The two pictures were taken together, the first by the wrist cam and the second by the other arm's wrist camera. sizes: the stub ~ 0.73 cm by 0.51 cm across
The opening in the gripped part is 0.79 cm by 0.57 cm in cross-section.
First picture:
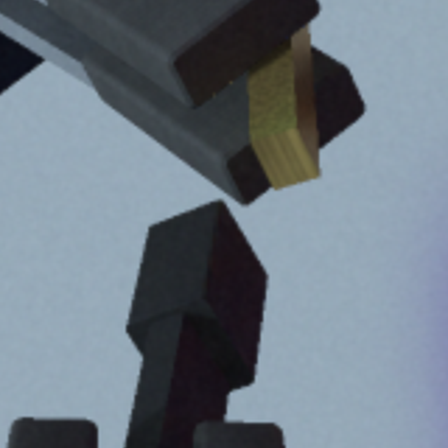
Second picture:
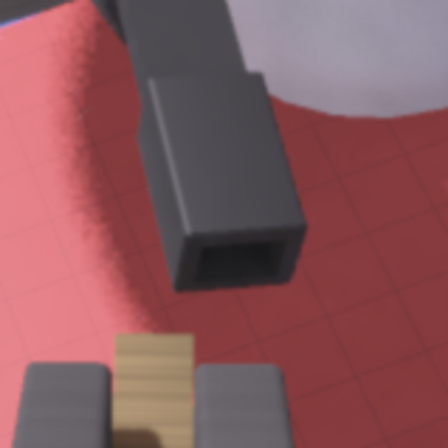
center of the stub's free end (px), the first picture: (285, 159)
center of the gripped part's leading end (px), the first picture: (208, 251)
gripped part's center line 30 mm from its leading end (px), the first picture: (177, 425)
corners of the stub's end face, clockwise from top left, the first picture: (250, 142), (296, 127), (320, 177), (274, 190)
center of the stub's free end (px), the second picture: (153, 349)
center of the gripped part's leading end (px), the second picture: (240, 261)
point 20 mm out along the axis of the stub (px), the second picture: (154, 188)
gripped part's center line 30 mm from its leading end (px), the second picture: (176, 21)
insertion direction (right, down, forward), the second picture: [-0.06, 0.78, -0.62]
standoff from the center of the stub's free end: 0.17 cm
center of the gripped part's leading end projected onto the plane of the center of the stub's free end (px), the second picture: (240, 277)
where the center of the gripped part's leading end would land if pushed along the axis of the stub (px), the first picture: (208, 240)

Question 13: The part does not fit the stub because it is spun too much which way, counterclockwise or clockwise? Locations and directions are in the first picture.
counterclockwise

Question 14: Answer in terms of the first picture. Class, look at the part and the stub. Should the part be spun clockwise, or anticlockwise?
clockwise

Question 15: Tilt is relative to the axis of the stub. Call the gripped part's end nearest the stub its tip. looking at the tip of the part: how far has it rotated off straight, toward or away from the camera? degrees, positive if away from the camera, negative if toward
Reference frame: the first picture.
+10°

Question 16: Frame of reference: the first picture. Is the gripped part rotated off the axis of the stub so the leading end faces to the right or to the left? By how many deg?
right, 6°

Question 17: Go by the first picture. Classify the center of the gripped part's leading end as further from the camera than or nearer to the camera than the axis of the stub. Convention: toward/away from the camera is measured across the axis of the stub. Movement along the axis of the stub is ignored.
further
